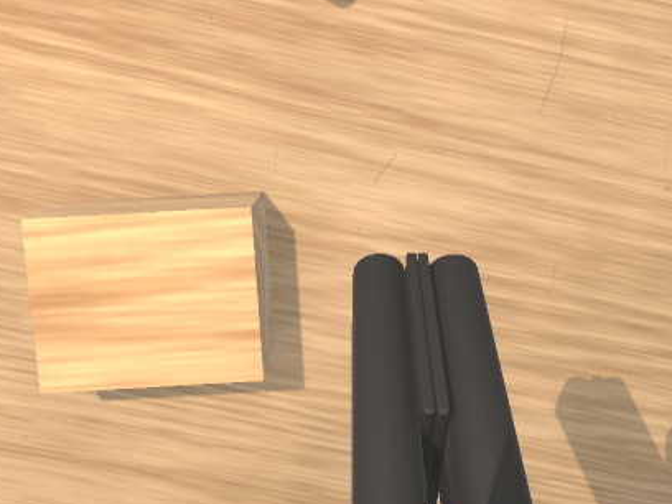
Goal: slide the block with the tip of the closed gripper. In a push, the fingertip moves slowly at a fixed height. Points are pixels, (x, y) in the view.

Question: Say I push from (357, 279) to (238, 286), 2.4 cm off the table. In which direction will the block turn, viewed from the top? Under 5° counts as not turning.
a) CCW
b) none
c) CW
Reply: b
